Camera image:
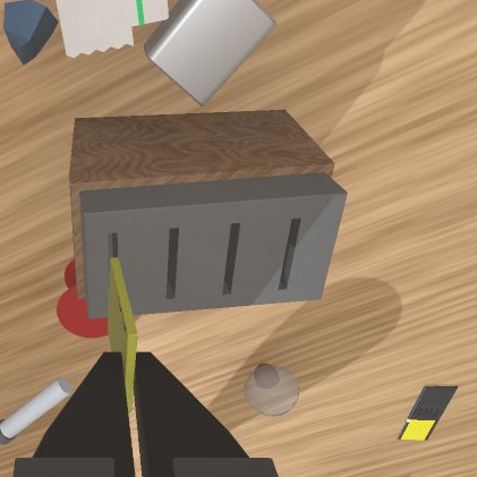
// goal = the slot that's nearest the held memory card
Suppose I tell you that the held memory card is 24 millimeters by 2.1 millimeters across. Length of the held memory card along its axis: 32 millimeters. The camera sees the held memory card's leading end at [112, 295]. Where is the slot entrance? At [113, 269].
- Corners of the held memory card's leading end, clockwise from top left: [110, 257], [118, 257], [114, 329], [107, 329]
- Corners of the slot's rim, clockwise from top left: [107, 233], [117, 232], [118, 303], [109, 304]
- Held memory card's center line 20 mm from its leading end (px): [122, 342]
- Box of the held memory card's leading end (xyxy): [107, 257, 118, 329]
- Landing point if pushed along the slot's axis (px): [106, 268]
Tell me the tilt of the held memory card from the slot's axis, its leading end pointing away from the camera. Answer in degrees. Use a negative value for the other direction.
0.0
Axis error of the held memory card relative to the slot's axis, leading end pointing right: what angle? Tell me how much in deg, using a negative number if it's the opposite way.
0.0
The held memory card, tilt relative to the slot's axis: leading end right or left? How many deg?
0.0 deg
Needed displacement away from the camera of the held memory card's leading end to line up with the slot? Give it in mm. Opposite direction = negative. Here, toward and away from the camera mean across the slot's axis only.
1.0
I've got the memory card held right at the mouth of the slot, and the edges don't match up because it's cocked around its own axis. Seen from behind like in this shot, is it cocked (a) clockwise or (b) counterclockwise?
a
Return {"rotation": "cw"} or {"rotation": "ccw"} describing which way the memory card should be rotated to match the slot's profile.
{"rotation": "ccw"}
